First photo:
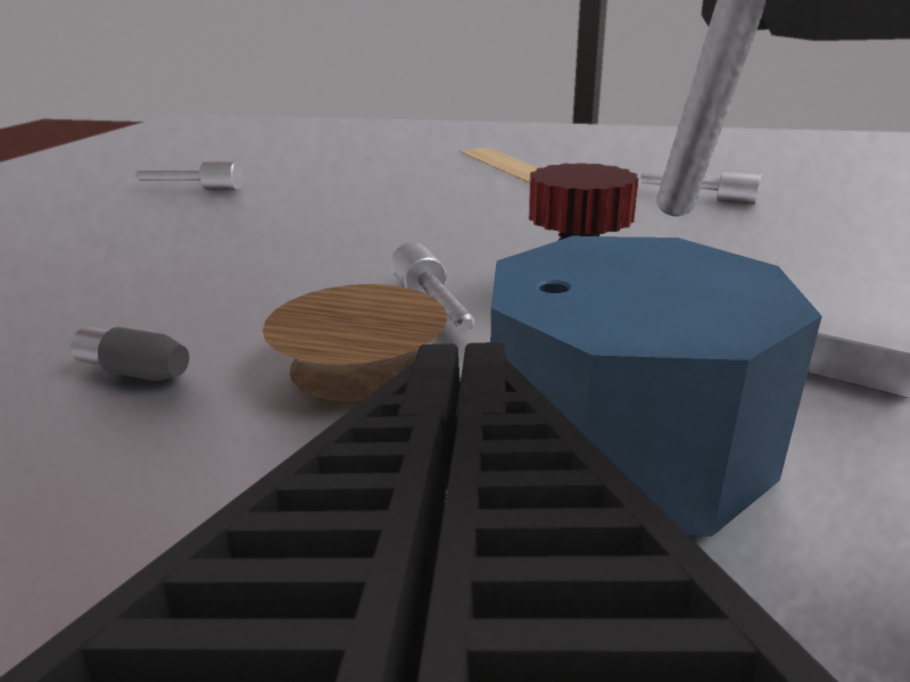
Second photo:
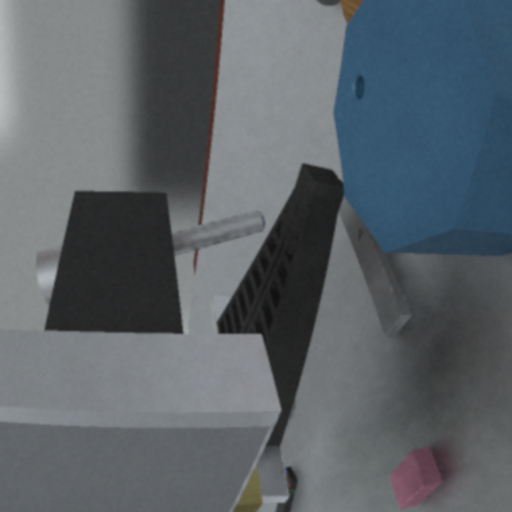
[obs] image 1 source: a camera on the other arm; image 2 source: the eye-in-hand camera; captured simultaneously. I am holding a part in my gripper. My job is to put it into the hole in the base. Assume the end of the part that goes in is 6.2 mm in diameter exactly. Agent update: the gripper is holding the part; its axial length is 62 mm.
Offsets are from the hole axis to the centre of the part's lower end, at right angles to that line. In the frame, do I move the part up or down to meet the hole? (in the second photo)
up
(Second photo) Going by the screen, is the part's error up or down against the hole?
The error is down on the screen.
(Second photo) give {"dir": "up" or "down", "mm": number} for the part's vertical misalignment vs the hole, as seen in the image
{"dir": "down", "mm": 39.3}
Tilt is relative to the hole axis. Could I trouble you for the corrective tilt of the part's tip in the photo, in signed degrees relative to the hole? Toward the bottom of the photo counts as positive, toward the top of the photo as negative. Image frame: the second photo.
+16°
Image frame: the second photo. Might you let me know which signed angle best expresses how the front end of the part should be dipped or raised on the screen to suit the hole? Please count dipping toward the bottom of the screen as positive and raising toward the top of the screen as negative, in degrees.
+16°
